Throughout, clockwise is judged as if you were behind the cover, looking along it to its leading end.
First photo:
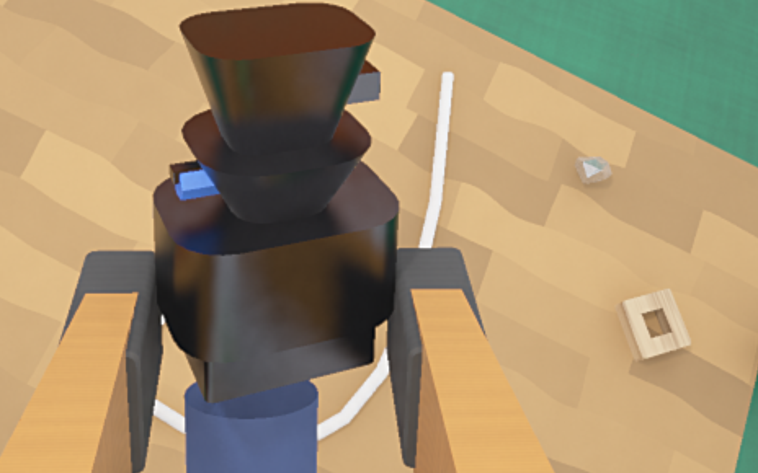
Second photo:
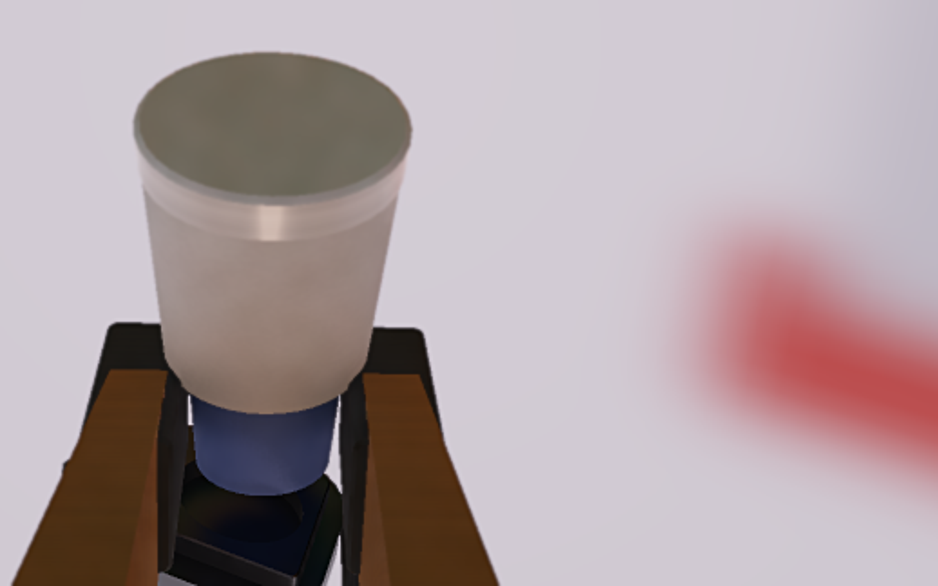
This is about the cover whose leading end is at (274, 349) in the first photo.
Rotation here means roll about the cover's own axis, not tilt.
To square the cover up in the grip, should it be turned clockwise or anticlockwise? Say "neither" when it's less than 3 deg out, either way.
Clockwise
